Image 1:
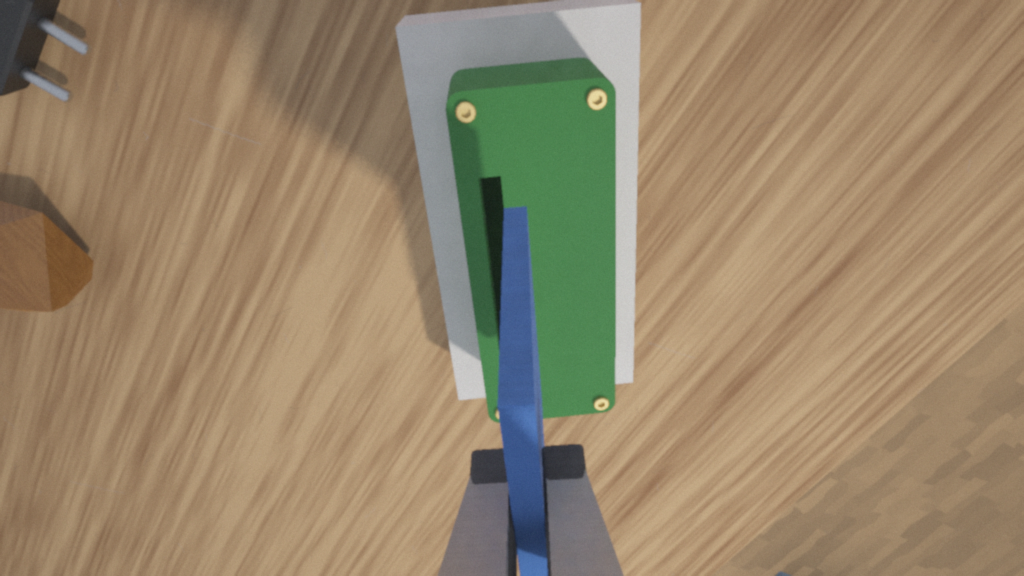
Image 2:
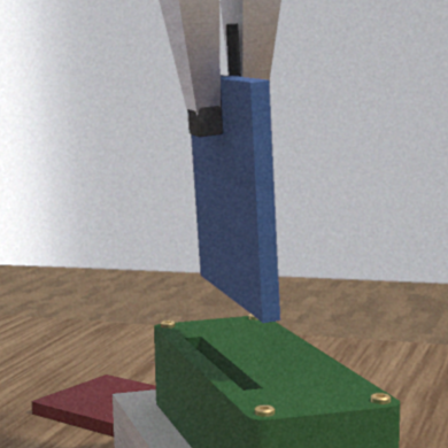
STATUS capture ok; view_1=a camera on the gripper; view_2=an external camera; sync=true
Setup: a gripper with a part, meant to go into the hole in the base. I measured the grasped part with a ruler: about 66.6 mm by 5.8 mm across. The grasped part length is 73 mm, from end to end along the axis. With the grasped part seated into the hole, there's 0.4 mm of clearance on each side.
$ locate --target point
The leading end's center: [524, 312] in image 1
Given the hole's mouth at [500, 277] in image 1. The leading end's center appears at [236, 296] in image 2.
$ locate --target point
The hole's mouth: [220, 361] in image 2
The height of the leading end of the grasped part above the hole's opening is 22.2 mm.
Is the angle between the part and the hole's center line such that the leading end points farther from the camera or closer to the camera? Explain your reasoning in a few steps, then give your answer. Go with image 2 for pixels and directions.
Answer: If it were straight, the part would be seen about 77° from end-on
It's seen about 74° from end-on
Its back end leans 77 - 74 = 3° closer to the camera, so its leading end points farther from the camera
So: farther
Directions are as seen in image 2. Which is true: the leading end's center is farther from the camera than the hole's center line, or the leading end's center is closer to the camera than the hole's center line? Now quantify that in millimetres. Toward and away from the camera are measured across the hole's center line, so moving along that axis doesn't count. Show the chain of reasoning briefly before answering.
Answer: Image 2: leading end at [236, 296], hole at [220, 361]
Image 1: leading end at [524, 312], hole at [500, 277]
Let g be the gap along the axis, d the offset away from image 2's camera, and s the offset to the right in image 2
s ≈ 5.9 mm
In image 2 it looks 21.9 mm out along the axis: 0.96 g + 0.28 d = 21.9
In image 1 it looks 10.6 mm out along the axis: 0.49 g - 0.84 d + 0.24 s = 10.6
Solving: g = 22.2 mm, d = 2.0 mm
So: farther, 2.0 mm
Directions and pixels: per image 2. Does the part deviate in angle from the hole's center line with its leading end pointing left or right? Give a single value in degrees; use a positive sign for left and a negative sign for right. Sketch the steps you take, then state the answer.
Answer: Leading end at [236, 296]
50 mm back along its center line: [228, 149]
If it were straight, that would be at [235, 147]
The difference has a component of 7.1 px left
At about 3.09 px/mm, that's 7.1 / 3.09 = 2.3 mm
Its back end leans asin(2.3 / 50) = 3° that way, so its leading end points right
So: -3
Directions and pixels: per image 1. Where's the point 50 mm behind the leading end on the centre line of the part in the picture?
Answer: [528, 444]
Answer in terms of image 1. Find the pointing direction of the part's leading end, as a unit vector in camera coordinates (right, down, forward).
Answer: [0.00, -0.54, 0.84]
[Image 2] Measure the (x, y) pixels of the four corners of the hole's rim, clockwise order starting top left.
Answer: [184, 338], [201, 336], [263, 388], [243, 390]
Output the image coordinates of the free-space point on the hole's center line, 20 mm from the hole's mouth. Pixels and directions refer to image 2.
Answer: [219, 304]
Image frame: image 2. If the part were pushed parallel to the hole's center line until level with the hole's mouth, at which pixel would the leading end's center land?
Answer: [237, 359]
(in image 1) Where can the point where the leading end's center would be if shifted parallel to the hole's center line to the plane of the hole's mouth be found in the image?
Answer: [519, 275]
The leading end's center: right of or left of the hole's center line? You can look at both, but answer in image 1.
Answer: right
